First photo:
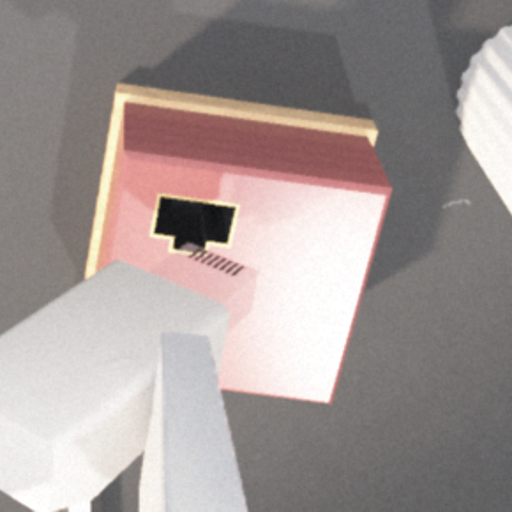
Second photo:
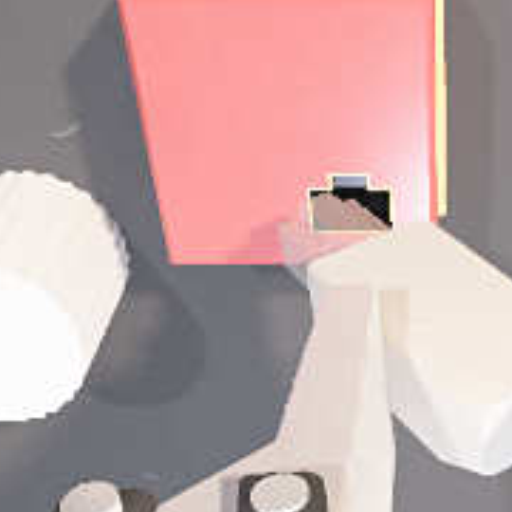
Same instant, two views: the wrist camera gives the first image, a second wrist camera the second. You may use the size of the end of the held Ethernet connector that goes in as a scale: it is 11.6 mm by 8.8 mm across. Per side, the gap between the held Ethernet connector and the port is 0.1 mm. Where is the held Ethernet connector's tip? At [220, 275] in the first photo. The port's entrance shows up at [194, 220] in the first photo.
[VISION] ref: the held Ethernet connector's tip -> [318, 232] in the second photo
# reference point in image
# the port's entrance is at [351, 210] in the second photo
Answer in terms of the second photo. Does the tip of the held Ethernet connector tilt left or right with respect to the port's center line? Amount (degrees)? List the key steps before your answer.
Tip at [318, 232]
30 mm back along its center line: [435, 331]
If it were straight, that would be at [292, 358]
The difference has a component of 136.7 px right
At about 8.45 px/mm, that's 136.7 / 8.45 = 16.2 mm
Its back end leans asin(16.2 / 30) = 33° that way, so its tip points left
=> Left, 33°
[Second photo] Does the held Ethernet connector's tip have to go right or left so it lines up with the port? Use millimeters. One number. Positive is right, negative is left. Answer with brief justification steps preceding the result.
Tip at [318, 232], port at [351, 210]
Gap along the axis ≈ 10.9 mm
Pushed straight in, it lands at [325, 195]
Its miss has a component of 28.5 px left
Scale that way ≈ 6.84 px/mm
Offset = 28.5 / 6.84 = 4.2 mm
=> 4.2
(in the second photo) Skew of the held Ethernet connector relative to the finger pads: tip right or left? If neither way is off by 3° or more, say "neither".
Left
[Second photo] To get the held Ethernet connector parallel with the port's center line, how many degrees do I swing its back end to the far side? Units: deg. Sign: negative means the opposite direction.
9
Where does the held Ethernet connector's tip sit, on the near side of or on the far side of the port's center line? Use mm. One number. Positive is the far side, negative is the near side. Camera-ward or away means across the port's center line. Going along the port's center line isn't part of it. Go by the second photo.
-1.6
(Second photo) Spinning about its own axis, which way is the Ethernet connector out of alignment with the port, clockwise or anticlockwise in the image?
It's out anticlockwise.
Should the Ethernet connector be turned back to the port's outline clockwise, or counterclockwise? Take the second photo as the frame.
clockwise
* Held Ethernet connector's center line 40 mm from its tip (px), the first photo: [54, 406]
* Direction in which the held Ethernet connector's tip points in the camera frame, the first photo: [0.55, -0.25, 0.80]
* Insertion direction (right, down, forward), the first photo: [0.00, -0.39, 0.92]
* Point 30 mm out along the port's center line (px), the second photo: [334, 323]
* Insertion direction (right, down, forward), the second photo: [0.00, -0.63, 0.77]
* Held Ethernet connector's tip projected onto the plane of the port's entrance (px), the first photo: [215, 237]
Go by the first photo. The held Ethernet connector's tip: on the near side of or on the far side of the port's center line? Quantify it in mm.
Far side, 3.4 mm
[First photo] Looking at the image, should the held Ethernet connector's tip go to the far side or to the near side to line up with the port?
Near side
